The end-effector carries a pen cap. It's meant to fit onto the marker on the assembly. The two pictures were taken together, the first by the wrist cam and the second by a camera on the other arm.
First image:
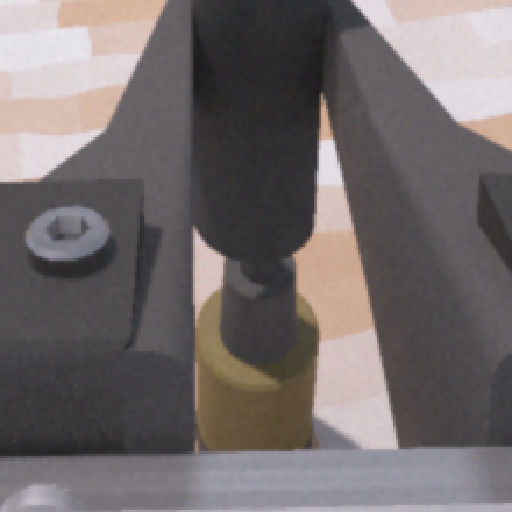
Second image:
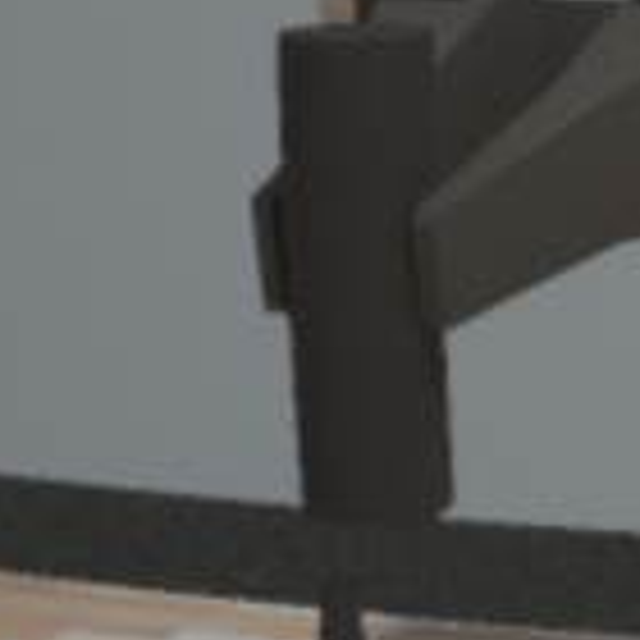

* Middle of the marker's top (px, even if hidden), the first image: [261, 220]
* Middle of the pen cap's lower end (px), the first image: [254, 218]
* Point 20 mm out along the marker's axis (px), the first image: [265, 127]
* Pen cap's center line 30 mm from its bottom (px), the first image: [258, 41]
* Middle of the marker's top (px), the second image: [340, 583]
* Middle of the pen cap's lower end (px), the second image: [378, 503]
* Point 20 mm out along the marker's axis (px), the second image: [340, 405]
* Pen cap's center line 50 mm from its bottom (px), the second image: [355, 61]
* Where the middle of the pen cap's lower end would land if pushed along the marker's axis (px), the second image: [378, 575]
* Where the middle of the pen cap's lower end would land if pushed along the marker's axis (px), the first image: [253, 255]

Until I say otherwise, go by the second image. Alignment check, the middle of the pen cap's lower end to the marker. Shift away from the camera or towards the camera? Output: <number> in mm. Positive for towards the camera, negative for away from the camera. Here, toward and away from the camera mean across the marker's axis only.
4.7

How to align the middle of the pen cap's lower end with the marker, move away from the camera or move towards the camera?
Towards

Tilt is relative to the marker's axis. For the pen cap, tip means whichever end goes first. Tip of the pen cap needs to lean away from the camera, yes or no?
No

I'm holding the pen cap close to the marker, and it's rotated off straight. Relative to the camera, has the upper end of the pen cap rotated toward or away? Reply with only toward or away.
toward

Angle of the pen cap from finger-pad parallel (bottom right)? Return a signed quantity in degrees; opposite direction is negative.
0

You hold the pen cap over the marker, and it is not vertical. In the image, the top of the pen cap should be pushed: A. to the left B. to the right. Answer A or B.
B

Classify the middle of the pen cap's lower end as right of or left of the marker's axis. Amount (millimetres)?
Right, 4.3 mm

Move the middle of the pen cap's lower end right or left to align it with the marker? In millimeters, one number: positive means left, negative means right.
4.3

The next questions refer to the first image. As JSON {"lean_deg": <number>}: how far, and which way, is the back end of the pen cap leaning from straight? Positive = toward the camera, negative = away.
{"lean_deg": -8}
